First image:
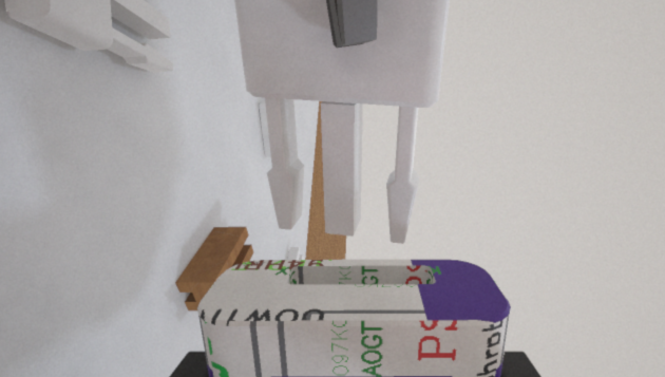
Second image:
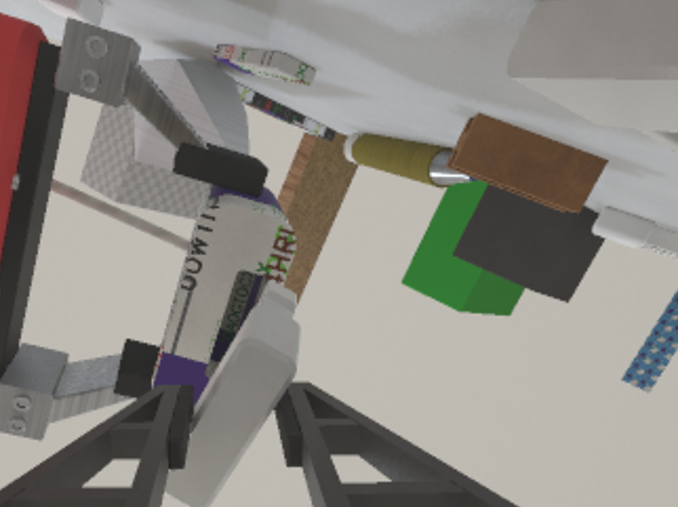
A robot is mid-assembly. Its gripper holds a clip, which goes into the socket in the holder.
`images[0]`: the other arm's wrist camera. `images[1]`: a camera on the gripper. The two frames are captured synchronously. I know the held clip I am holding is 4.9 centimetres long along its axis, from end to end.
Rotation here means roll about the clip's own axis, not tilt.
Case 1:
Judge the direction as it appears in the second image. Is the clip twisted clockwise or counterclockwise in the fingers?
Clockwise
